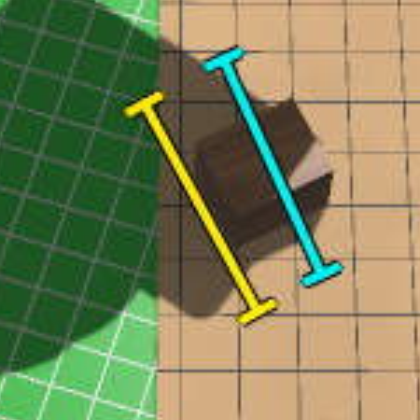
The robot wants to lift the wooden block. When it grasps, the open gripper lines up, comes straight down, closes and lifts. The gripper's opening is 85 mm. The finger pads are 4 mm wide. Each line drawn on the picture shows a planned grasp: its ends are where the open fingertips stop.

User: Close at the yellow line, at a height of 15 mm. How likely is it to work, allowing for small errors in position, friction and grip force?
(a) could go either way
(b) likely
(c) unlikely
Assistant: c
